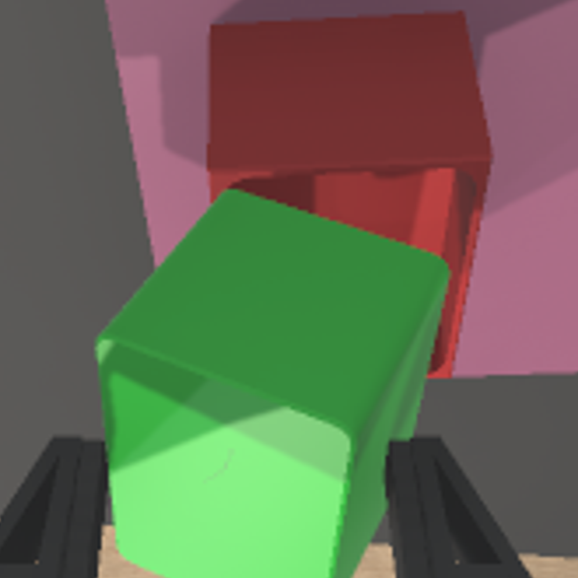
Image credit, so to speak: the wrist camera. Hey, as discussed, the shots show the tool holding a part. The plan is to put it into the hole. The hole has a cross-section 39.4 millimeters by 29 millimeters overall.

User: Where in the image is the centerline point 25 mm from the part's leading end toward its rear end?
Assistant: (219, 500)

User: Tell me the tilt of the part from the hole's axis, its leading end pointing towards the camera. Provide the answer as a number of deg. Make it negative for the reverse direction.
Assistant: -12

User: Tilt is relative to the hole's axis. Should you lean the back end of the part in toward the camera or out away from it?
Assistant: away

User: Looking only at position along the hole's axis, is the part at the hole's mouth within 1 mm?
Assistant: No

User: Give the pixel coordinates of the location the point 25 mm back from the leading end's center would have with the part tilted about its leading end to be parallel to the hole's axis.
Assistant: (330, 542)

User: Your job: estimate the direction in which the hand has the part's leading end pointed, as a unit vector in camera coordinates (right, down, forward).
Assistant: [0.44, -0.66, 0.61]

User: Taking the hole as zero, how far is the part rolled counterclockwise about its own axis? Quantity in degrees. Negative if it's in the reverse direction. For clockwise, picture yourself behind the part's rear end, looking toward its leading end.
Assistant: -3

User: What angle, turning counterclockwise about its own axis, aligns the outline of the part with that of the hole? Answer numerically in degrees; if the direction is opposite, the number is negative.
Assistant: 3

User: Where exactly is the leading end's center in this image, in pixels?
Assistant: (318, 345)

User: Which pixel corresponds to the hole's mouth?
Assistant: (344, 288)

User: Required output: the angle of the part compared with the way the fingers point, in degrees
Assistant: 26°

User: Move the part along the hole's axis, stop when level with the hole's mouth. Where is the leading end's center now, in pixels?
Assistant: (313, 256)

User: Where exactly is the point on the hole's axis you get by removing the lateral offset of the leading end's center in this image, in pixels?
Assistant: (352, 376)

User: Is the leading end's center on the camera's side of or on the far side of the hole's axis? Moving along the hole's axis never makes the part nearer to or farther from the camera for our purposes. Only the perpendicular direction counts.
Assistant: Camera's side

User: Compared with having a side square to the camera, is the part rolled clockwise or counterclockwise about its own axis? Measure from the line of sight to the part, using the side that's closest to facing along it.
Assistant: Counterclockwise

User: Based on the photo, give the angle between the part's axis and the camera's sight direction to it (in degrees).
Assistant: 47°

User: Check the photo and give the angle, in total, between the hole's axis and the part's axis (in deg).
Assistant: 28°
